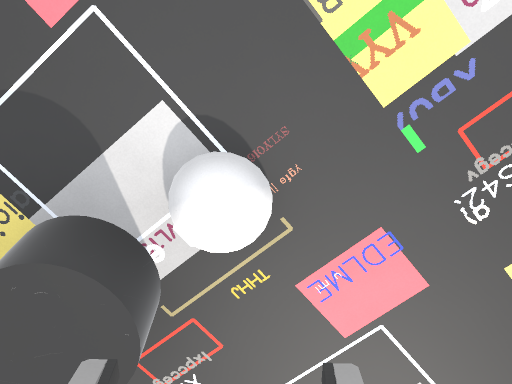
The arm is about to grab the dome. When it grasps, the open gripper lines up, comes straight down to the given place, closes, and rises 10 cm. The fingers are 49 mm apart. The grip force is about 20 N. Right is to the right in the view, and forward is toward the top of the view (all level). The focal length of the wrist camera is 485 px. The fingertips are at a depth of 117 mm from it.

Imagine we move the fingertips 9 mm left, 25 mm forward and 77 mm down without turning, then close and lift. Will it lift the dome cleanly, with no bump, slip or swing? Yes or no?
No

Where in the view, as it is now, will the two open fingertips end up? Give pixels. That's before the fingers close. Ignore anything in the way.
(145, 162) and (278, 164)
